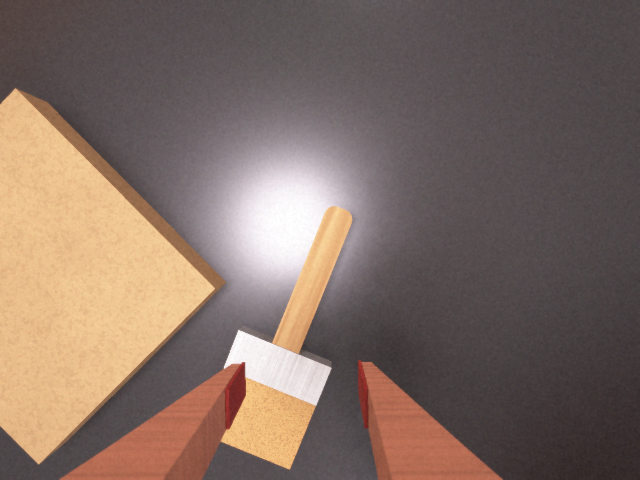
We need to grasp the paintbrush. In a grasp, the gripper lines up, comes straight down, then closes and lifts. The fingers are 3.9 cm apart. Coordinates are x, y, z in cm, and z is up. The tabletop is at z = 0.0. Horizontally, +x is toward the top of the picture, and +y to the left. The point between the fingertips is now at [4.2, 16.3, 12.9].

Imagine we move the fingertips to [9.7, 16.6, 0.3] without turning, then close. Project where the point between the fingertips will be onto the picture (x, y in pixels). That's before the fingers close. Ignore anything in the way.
[308, 222]

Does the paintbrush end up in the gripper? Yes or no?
No
